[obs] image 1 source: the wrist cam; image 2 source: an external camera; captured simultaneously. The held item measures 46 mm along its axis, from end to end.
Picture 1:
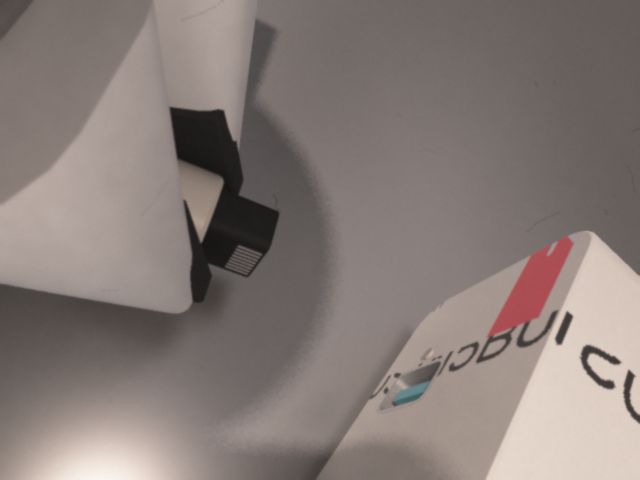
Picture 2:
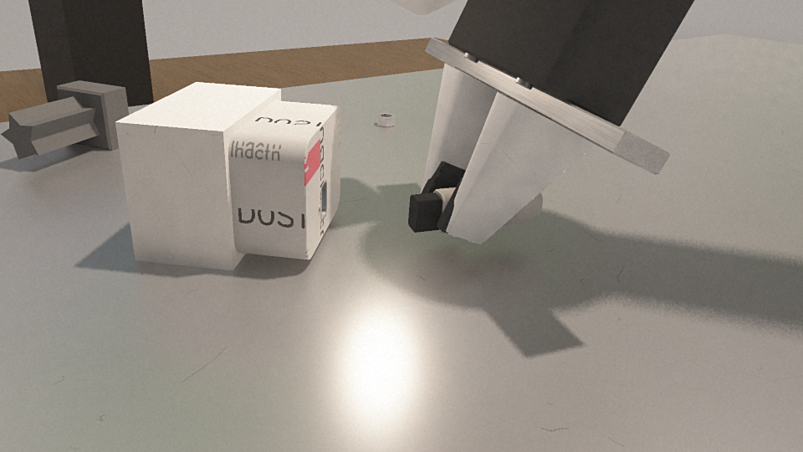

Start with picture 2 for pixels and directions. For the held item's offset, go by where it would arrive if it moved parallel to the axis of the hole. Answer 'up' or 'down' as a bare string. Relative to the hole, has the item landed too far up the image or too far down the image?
down

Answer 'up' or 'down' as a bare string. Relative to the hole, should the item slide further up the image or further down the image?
up

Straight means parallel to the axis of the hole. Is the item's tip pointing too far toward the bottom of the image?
Yes

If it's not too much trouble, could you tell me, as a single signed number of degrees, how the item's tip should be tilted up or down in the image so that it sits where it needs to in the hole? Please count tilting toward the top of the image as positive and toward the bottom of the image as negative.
+10°

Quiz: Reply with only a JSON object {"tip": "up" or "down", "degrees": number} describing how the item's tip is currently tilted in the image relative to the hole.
{"tip": "down", "degrees": 10}

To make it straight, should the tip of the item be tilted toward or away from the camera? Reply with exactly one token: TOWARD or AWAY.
AWAY

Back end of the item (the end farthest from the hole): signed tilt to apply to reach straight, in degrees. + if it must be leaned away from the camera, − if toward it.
-25°

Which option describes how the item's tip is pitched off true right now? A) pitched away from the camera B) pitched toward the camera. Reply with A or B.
B
